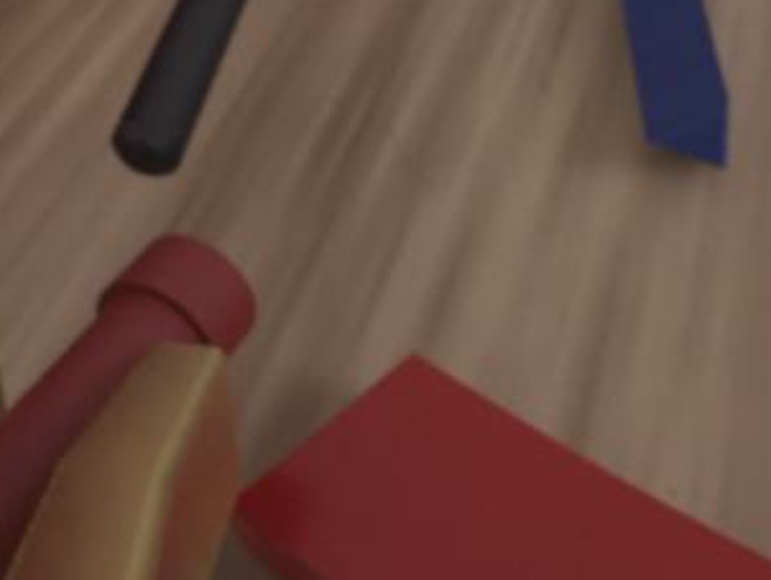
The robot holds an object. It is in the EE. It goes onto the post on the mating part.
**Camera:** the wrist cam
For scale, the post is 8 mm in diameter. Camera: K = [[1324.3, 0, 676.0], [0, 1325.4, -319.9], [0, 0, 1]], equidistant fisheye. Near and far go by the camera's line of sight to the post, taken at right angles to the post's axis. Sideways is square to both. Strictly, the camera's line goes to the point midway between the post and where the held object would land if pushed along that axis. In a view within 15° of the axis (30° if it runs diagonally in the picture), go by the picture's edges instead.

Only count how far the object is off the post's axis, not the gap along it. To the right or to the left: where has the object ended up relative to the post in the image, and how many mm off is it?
To the right, 10 mm
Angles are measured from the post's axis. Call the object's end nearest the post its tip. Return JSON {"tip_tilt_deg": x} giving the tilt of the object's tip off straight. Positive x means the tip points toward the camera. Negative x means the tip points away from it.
{"tip_tilt_deg": -3.7}
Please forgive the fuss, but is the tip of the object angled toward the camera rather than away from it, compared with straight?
No
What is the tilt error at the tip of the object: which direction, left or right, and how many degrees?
Right, 16.1°
